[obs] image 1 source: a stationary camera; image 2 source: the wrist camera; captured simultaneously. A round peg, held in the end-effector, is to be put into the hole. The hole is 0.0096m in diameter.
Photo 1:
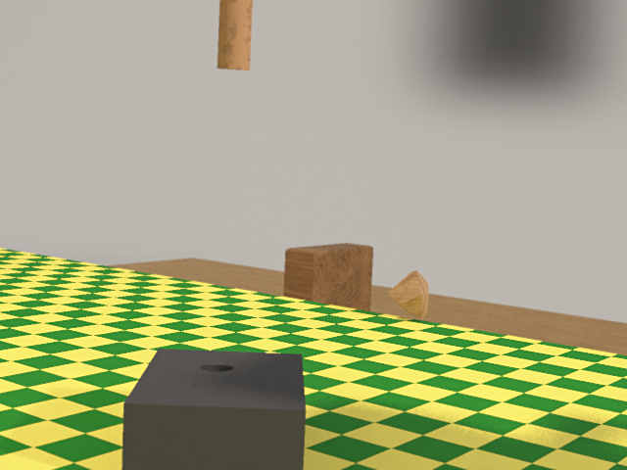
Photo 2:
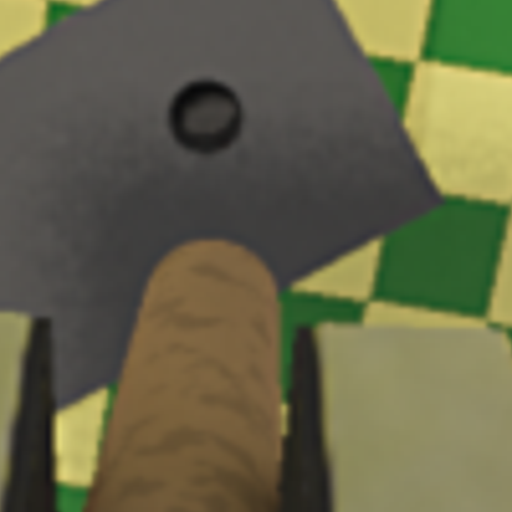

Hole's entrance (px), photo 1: (216, 367)
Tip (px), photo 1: (233, 69)
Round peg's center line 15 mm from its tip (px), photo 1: (235, 15)
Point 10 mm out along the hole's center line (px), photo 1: (217, 333)
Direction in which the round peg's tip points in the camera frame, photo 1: [-0.06, 0.99, 0.16]
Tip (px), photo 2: (211, 304)
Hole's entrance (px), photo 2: (205, 116)
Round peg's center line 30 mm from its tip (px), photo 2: (187, 486)
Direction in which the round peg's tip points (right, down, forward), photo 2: [0.08, -0.22, 0.97]
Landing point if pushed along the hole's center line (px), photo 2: (198, 136)
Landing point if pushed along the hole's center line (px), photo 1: (222, 369)
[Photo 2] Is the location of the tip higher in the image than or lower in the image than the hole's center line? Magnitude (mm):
Lower, 3 mm
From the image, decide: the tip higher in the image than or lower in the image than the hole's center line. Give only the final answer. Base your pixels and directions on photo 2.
Lower
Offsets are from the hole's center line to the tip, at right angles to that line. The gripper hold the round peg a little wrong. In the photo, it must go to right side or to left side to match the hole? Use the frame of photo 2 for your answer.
Right side
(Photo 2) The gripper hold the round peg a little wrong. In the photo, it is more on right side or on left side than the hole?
Left side
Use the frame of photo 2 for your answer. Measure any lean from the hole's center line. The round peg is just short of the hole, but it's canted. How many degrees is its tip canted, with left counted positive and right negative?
-3°
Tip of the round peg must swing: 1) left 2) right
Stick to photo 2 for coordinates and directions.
1
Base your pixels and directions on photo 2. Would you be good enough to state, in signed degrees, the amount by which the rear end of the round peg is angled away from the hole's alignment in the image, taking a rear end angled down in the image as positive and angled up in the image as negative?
+2°
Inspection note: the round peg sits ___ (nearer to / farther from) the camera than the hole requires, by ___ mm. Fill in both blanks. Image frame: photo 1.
Nearer to, 2 mm
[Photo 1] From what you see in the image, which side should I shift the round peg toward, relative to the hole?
The left
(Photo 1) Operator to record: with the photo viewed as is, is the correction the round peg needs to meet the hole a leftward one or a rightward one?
Leftward
